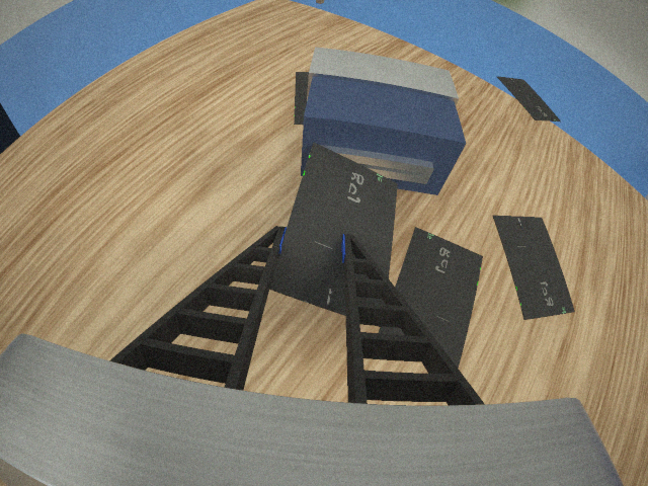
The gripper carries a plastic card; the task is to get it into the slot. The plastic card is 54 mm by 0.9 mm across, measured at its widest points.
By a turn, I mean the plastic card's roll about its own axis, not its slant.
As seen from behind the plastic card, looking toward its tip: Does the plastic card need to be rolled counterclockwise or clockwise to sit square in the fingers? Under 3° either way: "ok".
counterclockwise
